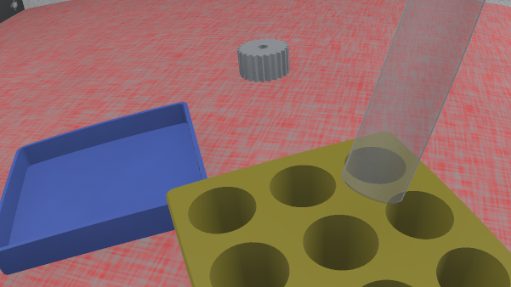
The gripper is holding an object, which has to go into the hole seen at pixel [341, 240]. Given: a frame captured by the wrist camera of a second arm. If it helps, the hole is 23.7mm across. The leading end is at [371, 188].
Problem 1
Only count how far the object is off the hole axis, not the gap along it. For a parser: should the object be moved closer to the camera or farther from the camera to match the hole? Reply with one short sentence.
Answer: It should be moved closer to the camera.
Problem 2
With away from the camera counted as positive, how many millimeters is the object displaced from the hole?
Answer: 10.3 mm
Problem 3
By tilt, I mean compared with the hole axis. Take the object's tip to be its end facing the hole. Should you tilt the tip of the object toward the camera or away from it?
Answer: away
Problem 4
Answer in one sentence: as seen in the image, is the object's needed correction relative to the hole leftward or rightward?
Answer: Its needed correction is leftward.
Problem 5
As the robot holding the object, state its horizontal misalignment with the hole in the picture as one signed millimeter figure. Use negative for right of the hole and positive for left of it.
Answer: -7.9 mm
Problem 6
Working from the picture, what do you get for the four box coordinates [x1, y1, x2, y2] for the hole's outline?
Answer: [302, 214, 378, 270]
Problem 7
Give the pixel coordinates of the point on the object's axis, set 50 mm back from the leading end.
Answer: [433, 33]
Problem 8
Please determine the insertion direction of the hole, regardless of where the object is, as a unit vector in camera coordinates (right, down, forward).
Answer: [0.03, 0.70, 0.71]
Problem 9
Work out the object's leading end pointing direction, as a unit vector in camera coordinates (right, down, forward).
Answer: [-0.30, 0.83, 0.47]
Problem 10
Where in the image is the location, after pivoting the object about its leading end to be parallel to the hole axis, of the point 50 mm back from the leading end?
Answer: [385, 30]
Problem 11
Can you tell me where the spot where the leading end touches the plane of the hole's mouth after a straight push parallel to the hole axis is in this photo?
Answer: [367, 220]
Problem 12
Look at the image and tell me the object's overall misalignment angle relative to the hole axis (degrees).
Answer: 25°
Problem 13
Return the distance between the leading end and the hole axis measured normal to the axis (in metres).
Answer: 0.0130 m
